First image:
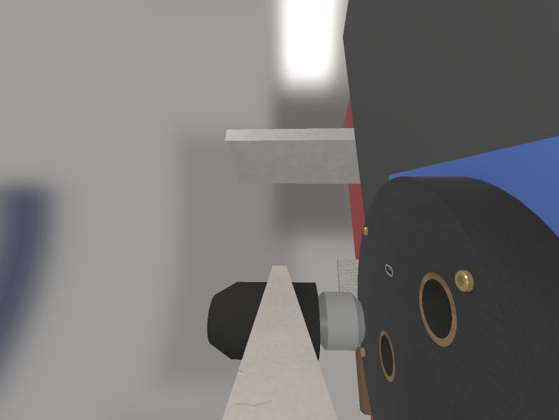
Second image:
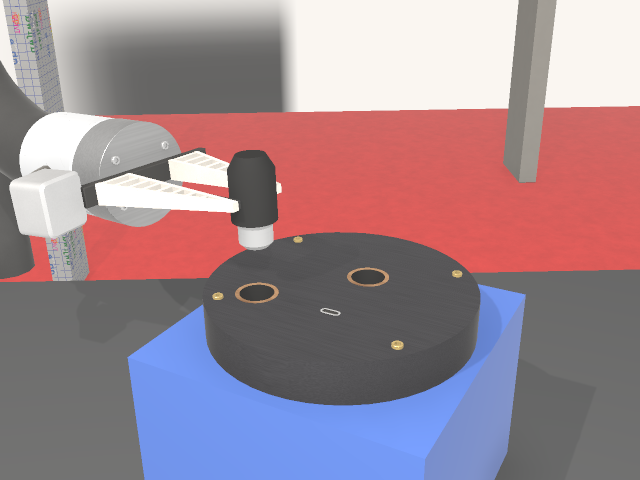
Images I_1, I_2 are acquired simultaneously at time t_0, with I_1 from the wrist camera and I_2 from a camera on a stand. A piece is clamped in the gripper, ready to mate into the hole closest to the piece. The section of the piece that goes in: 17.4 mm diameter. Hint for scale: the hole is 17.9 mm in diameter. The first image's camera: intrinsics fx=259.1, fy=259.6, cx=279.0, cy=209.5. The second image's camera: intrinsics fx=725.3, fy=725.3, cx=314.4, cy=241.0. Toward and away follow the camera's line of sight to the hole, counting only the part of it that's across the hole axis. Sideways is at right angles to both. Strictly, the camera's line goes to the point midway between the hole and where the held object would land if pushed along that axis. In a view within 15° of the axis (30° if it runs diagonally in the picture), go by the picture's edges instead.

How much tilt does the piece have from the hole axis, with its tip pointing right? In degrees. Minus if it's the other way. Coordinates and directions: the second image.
1
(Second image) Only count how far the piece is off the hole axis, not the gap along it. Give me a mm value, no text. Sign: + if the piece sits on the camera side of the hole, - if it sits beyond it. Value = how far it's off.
-4.4
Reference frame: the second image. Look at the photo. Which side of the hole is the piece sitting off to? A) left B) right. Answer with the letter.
B
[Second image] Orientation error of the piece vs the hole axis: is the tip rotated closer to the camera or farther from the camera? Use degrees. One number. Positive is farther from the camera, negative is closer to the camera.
-2
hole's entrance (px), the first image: (435, 307)
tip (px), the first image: (359, 320)
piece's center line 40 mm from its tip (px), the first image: (236, 318)
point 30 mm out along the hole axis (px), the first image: (340, 304)
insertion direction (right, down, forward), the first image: [1.00, 0.01, -0.07]
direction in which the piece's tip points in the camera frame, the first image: [1.00, 0.00, -0.03]
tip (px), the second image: (256, 245)
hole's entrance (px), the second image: (256, 292)
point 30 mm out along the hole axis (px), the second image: (254, 238)
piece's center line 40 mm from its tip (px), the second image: (251, 168)
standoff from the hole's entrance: 24.3 mm
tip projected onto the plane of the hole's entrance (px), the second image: (258, 288)
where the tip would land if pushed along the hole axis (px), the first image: (437, 323)
